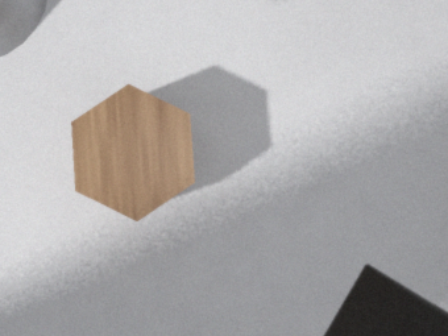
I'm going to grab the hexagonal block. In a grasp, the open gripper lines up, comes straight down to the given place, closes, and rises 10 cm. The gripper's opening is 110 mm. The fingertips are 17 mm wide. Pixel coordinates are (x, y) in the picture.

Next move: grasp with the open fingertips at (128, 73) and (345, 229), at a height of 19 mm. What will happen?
A finger catches its edge, and pushes it aside.
